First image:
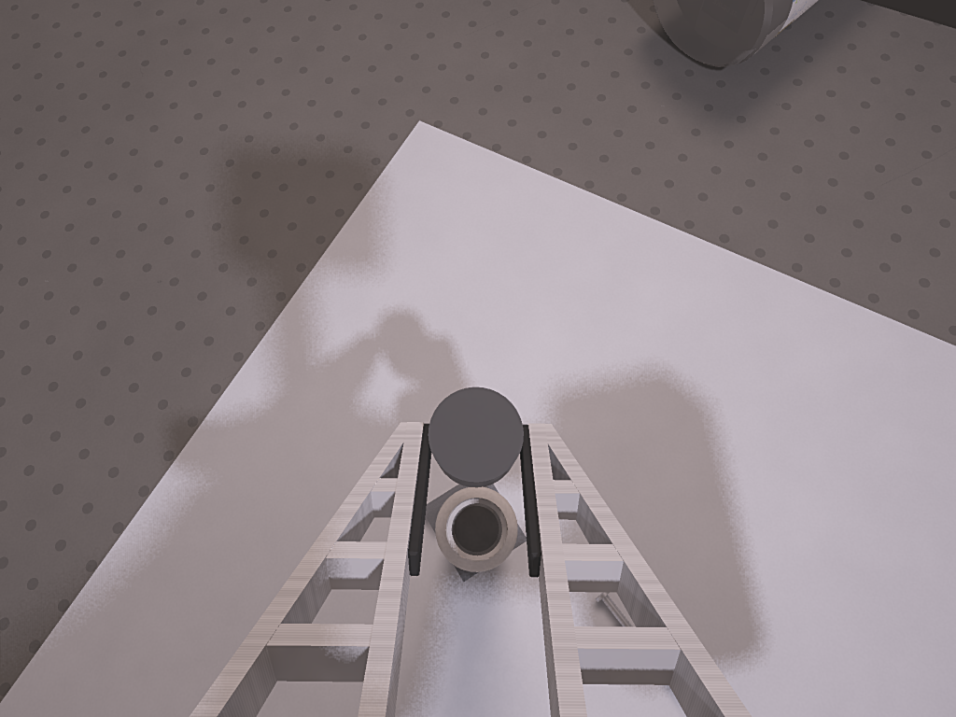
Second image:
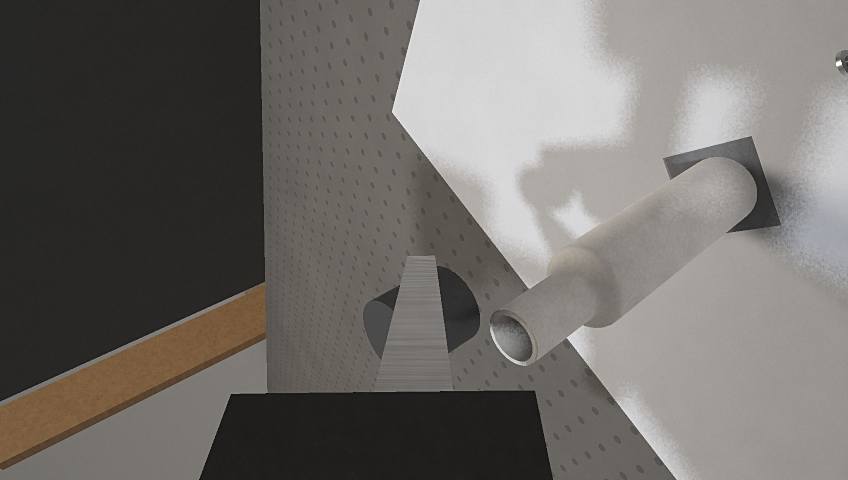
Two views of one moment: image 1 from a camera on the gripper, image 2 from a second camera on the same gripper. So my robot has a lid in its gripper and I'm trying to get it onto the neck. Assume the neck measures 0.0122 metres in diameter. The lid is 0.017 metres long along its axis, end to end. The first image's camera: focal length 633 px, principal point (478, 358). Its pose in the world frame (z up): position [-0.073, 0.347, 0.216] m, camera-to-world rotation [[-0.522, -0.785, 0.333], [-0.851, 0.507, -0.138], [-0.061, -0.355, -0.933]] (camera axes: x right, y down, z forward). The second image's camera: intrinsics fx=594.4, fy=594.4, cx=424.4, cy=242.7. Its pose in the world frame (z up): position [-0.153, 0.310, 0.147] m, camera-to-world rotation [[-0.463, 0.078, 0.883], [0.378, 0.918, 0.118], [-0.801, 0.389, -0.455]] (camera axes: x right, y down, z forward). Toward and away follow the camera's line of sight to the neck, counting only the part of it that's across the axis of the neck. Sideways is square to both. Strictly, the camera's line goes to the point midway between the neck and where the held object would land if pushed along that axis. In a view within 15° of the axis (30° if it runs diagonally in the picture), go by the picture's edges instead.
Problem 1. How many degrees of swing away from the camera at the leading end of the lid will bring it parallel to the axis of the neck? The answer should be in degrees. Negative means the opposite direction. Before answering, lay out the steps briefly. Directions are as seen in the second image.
If it were straight, the lid would be seen about 56° from end-on
It's seen about 56° from end-on
Its back end leans 56 - 56 = 0°
Final answer: 0

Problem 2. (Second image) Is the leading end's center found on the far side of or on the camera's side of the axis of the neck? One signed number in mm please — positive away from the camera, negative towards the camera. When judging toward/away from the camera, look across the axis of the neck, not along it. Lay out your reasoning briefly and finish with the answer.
Leading end at (451, 302), neck at (512, 338)
Gap along the axis ≈ 0.2 mm
Pushed straight on, it lands at (452, 301)
Its miss has a component of 30.1 px away from the camera
Scale that way ≈ 2.85 px/mm
Offset = 30.1 / 2.85 = 10.6 mm
Final answer: +10.6

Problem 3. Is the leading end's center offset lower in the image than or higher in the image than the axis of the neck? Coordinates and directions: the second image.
higher
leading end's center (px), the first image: (475, 445)
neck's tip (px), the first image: (476, 529)
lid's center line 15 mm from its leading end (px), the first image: (475, 435)
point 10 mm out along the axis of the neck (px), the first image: (477, 529)
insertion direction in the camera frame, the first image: [0.00, 0.25, 0.97]
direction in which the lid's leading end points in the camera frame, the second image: [0.74, -0.38, 0.56]
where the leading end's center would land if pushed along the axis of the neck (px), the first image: (475, 445)
